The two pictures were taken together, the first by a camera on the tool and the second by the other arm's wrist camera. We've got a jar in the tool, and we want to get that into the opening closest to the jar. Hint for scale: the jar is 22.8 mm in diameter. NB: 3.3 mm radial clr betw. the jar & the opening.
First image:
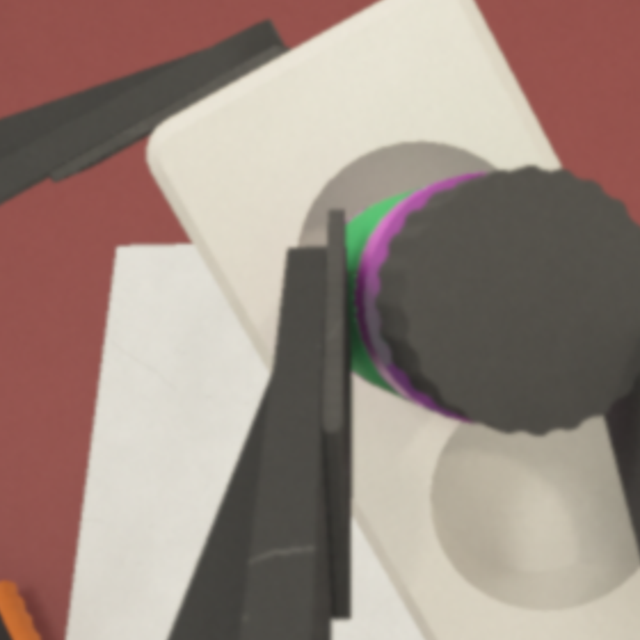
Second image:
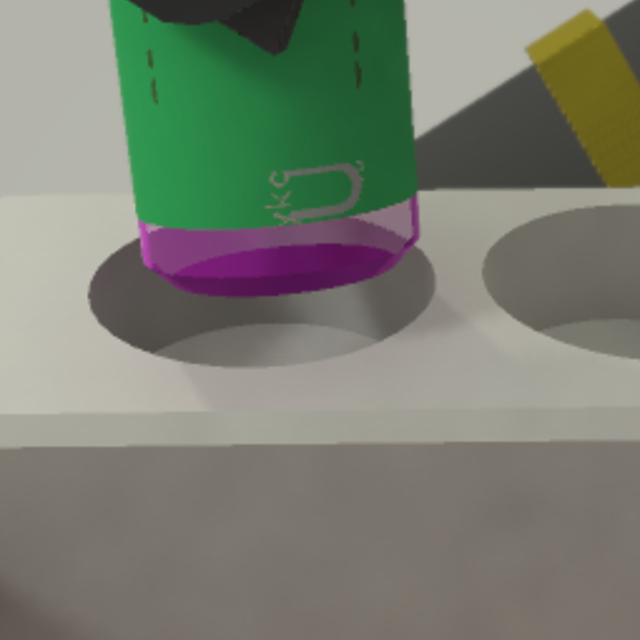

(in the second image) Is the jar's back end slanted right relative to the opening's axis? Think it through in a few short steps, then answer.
Leading end at (284, 268)
10 mm back along its center line: (272, 147)
If it were straight, that would be at (279, 154)
The difference has a component of 6.3 px left
At about 12.56 px/mm, that's 6.3 / 12.56 = 0.5 mm
Its back end leans asin(0.5 / 10) = 3° that way, so its leading end points right
So: No

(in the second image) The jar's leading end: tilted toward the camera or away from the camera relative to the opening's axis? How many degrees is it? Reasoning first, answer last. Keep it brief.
If it were straight, the jar would be seen about 64° from end-on
It's seen about 78° from end-on
Its back end leans 78 - 64 = 14° away from the camera, so its leading end points toward the camera
So: Toward, 14 degrees

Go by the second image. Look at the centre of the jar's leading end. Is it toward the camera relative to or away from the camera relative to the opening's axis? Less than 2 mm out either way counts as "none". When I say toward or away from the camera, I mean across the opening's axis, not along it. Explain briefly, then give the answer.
Leading end at (284, 268), opening at (263, 279)
Gap along the axis ≈ 2.5 mm
Pushed straight in, it lands at (285, 295)
Its miss has a component of 16.3 px toward the camera
Scale that way ≈ 5.43 px/mm
Offset = 16.3 / 5.43 = 3.0 mm
So: Toward

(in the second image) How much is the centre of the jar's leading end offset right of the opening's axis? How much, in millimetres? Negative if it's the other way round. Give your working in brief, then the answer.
Leading end at (284, 268), opening at (263, 279)
Gap along the axis ≈ 2.5 mm
Pushed straight in, it lands at (285, 295)
Its miss has a component of 22.0 px right
Scale that way ≈ 11.89 px/mm
Offset = 22.0 / 11.89 = 1.9 mm
So: 1.9

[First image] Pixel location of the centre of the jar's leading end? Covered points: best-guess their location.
(407, 294)

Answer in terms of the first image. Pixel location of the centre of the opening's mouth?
(419, 264)

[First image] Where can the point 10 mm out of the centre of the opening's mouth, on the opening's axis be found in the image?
(423, 279)

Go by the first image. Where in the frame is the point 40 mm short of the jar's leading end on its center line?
(501, 298)

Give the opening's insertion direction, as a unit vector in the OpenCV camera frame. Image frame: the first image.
[-0.03, -0.15, 0.99]

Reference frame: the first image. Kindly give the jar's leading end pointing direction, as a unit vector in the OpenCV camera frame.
[-0.21, 0.02, 0.98]

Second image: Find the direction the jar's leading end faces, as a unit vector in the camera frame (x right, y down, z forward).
[0.08, 0.96, 0.28]

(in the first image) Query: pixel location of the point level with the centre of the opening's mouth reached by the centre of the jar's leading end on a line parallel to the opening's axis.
(407, 290)
